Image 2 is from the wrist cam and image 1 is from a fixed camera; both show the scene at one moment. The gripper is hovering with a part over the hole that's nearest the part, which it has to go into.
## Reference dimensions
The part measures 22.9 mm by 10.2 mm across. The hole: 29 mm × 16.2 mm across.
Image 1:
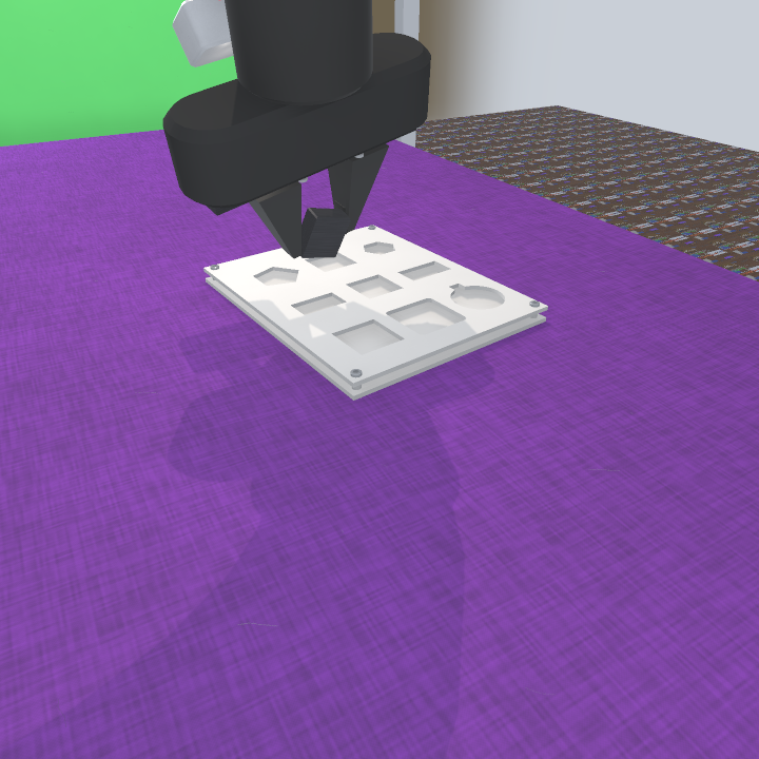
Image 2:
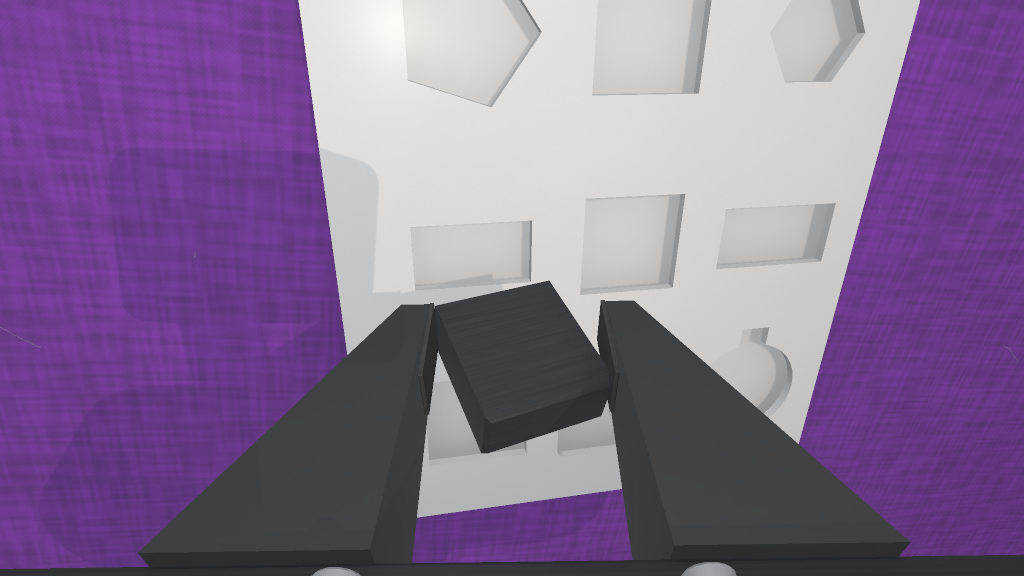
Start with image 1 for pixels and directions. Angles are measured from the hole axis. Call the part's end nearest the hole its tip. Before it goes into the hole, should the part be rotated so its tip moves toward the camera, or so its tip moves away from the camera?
It should be rotated so its tip moves toward the camera.
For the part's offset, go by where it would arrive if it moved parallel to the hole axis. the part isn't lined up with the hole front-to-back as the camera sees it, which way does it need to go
forward, toward the camera
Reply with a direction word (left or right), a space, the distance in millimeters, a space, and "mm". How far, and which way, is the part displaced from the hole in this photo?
left 0.8 mm
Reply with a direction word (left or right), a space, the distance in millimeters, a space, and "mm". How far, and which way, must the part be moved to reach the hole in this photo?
right 0.8 mm
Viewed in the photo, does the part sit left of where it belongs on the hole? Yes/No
Yes
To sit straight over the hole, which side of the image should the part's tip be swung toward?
Right
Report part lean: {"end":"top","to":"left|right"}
{"end":"top","to":"right"}
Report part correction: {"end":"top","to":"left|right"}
{"end":"top","to":"left"}
